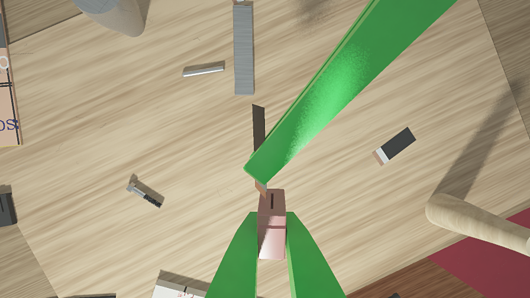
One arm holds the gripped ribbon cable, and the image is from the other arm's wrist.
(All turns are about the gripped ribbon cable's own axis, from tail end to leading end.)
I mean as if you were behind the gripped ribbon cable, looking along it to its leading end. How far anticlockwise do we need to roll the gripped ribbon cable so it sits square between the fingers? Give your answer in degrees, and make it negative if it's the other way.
-29

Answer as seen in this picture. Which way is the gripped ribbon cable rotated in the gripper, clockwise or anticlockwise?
Anticlockwise

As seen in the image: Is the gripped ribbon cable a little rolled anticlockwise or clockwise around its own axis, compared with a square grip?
Anticlockwise

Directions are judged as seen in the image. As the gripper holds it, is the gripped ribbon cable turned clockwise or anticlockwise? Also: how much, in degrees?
Anticlockwise, 29°
